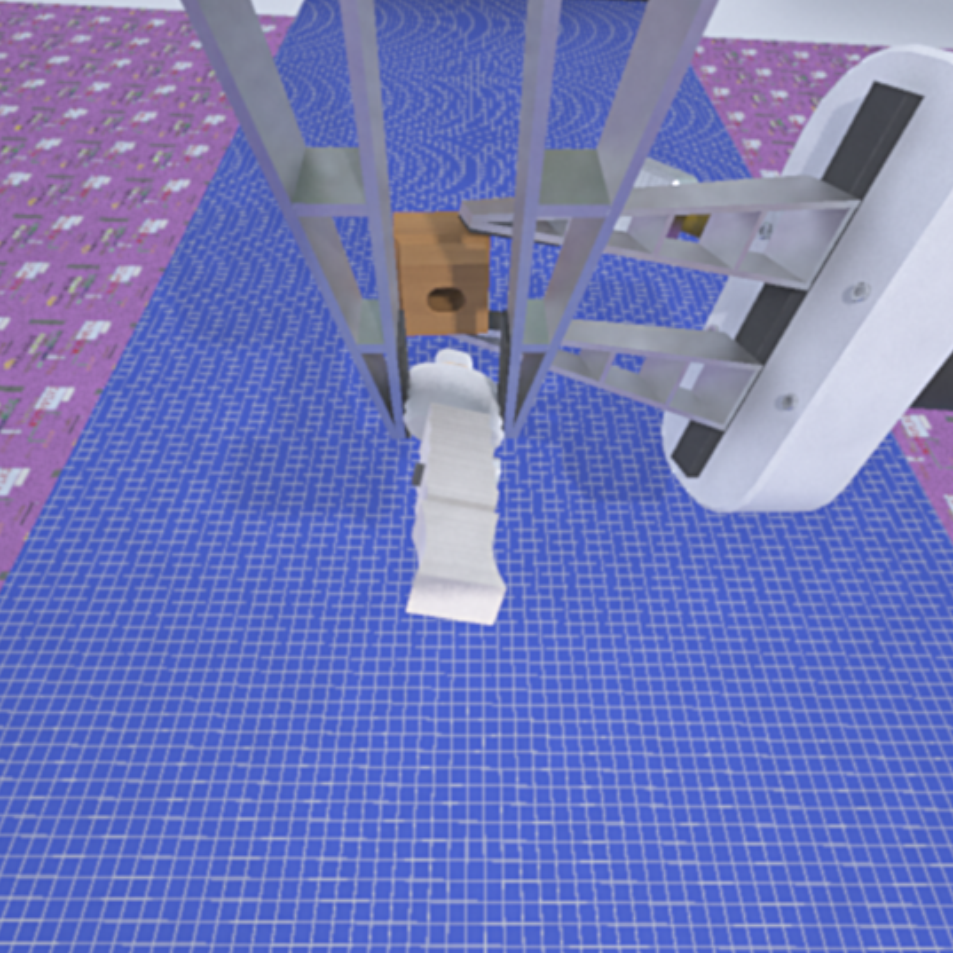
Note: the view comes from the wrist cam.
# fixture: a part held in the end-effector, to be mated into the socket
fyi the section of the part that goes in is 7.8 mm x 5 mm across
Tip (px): (453, 360)
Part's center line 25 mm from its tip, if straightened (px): (462, 430)
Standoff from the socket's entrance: 17.6 mm
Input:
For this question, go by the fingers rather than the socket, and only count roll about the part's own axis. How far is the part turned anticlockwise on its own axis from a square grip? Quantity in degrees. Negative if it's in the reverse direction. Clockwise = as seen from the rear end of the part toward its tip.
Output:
-13
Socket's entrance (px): (445, 301)
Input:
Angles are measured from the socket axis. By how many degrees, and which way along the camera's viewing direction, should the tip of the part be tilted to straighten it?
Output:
7° toward the camera
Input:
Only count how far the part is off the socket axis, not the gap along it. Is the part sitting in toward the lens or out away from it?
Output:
out
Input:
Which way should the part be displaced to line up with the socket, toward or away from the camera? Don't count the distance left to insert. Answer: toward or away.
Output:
toward
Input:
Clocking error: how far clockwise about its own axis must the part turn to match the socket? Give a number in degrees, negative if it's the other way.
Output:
-13
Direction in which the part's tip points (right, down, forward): [-0.03, -0.61, 0.79]
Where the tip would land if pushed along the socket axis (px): (448, 321)
